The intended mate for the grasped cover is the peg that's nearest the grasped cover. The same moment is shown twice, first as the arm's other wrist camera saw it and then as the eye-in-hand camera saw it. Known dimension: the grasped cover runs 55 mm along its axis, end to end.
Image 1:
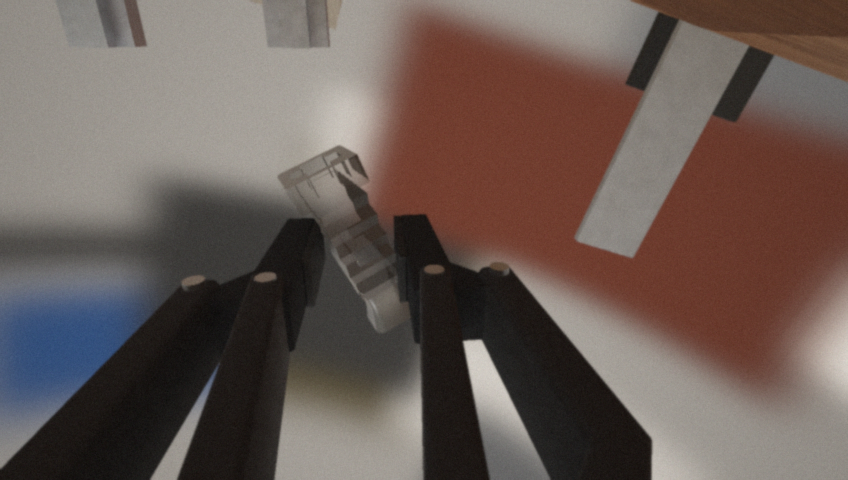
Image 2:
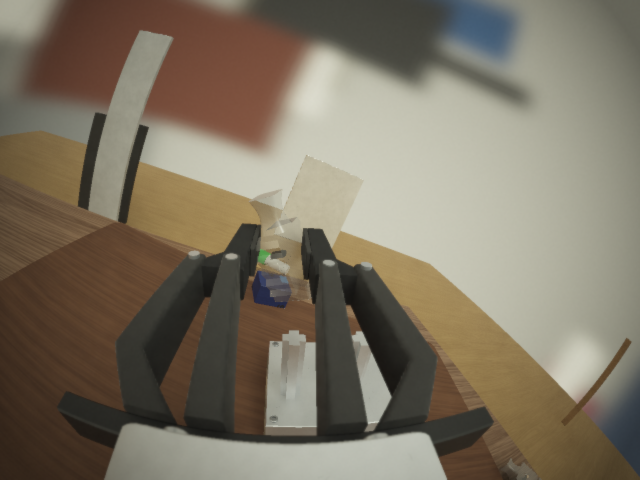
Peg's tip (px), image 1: (300, 47)
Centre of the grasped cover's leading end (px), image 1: (315, 165)
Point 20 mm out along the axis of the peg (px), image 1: (308, 130)
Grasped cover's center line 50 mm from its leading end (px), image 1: (384, 300)
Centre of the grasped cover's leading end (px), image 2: (297, 290)
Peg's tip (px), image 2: (294, 337)
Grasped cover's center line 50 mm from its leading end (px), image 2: (268, 205)
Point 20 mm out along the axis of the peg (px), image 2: (296, 310)
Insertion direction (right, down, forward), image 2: [-0.11, 0.94, 0.33]
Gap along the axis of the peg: 30.7 mm
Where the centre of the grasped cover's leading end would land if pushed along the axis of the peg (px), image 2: (293, 332)
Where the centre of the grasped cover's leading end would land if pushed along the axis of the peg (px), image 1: (303, 46)
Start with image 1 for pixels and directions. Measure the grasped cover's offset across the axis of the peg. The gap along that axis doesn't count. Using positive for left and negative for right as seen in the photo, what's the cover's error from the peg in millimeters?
-0.8 mm
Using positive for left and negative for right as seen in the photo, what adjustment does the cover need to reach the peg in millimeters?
+0.8 mm
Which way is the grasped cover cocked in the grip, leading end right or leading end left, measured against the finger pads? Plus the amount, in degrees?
Left, 21.2 degrees
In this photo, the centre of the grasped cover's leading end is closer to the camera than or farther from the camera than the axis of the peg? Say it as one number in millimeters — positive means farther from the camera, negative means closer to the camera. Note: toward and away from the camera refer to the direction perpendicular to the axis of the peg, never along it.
+5.0
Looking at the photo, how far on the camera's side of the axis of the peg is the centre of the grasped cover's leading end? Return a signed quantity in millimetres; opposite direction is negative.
-5.0
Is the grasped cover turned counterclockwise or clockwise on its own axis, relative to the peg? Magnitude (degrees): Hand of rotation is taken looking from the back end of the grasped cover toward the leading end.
Clockwise, 18.0 degrees
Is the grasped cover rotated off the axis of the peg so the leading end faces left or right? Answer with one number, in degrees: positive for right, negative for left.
-21.2
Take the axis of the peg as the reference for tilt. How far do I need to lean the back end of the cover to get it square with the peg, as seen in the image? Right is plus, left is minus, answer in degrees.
-21.2°
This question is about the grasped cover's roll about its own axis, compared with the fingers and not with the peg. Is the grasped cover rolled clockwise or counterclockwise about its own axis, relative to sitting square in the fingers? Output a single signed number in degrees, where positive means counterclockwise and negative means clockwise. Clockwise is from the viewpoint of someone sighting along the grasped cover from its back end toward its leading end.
-18.5
